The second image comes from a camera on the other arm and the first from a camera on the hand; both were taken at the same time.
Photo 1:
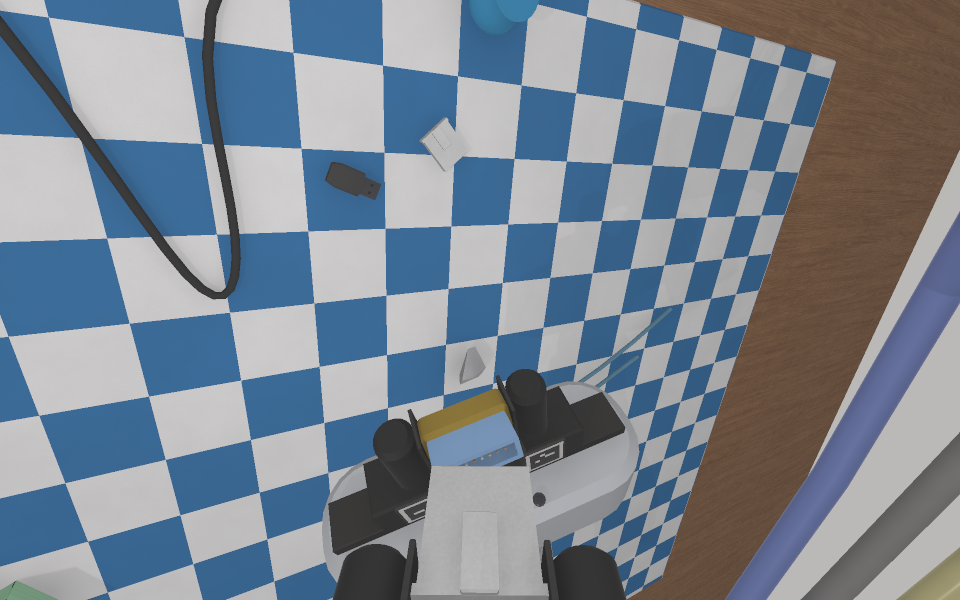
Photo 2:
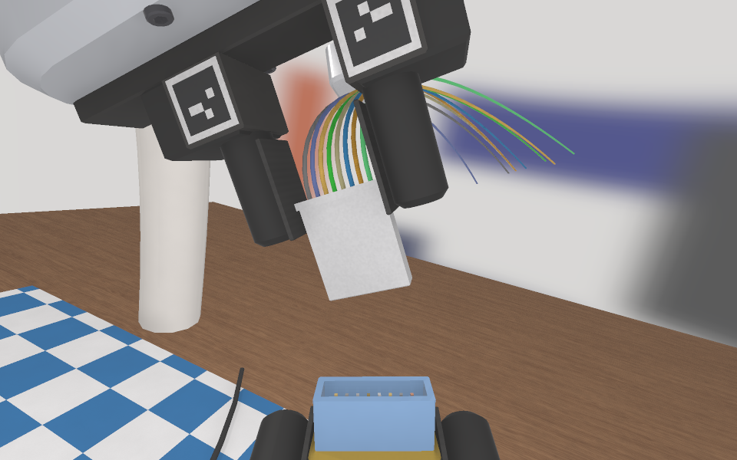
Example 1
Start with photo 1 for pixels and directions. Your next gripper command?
Swing the held connector's tail end 16 deg right, pivoting on its leading end. Roll it 15 deg counterclockwise, as seen from its tail end. Shift the held connector 0.07 cm right and 1.66 cm away from the camera. Then slide it straight in.

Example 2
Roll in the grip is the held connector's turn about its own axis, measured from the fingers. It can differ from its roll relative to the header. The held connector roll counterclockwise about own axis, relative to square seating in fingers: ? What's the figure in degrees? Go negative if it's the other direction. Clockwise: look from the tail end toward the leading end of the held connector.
0
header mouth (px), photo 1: (479,464)
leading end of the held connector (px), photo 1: (480,472)
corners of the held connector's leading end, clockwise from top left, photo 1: (431,465), (528,465), (527,480), (432,479)
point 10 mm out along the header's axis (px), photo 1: (489,491)
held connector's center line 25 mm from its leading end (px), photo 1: (479,584)
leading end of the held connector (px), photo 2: (370,290)
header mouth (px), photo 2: (373,388)
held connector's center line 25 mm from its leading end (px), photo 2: (343,202)
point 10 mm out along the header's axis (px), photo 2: (373,347)
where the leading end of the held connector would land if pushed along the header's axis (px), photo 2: (371,349)
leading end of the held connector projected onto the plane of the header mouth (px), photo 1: (463,424)

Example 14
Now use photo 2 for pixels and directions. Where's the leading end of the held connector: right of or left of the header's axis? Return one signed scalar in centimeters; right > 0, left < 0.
-0.06
